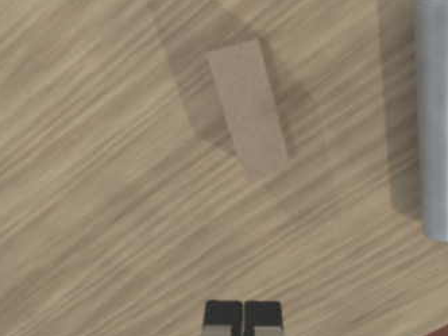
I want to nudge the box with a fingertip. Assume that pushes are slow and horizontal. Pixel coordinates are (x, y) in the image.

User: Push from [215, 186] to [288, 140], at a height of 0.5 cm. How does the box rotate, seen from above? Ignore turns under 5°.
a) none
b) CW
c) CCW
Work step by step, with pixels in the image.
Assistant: In the image, it goes mostly right.
The center of mass is at [251, 107].
The push's line passes below the center of mass.
Pushing right, below the center of mass, turns it counterclockwise.
Answer: c
